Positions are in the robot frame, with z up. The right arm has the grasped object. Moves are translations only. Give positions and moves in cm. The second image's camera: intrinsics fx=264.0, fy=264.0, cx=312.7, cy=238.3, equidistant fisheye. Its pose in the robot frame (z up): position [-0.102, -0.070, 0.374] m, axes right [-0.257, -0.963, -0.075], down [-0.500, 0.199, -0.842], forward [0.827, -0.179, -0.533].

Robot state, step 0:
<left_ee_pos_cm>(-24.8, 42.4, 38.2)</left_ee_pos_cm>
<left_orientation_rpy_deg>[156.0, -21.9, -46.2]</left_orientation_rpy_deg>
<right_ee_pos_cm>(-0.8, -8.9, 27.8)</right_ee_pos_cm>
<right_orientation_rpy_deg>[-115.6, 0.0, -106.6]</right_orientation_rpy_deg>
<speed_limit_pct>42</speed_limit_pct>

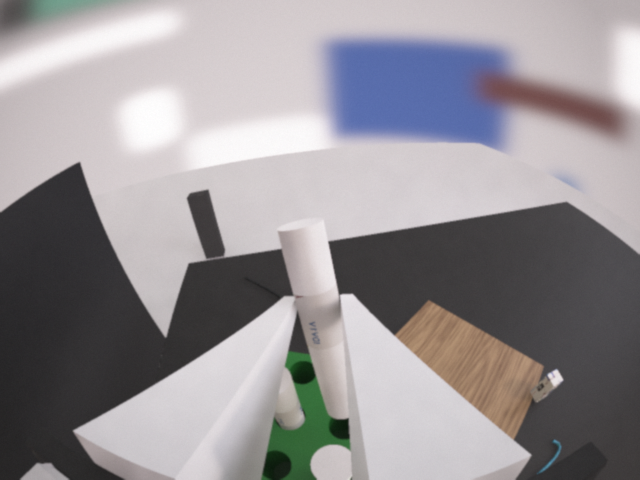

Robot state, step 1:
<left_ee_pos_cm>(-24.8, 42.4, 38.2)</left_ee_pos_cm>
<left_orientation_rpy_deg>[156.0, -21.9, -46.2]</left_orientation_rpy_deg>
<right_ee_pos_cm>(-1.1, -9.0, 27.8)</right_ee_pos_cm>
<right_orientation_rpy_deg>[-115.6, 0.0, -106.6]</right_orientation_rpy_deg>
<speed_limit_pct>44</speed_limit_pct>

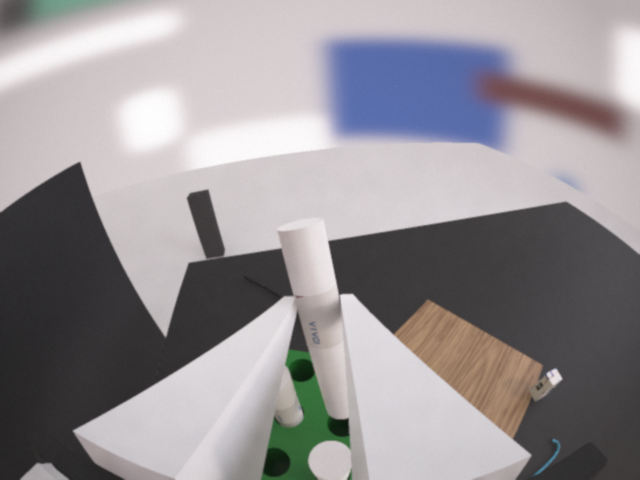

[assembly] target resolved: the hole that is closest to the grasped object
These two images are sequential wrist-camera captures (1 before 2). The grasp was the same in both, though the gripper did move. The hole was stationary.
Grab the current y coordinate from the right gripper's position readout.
-9.0 cm

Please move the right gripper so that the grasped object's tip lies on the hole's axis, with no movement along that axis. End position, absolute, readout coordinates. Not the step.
(-1.1, -9.0, 27.8)
